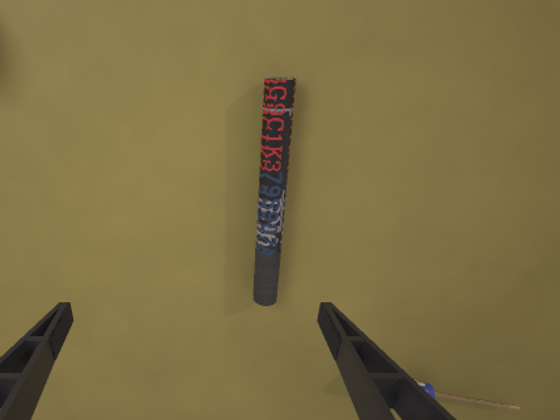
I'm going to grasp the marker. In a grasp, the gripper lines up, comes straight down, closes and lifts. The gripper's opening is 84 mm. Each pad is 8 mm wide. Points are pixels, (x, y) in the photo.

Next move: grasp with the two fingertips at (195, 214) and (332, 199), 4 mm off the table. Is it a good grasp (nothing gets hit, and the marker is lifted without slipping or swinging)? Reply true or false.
true
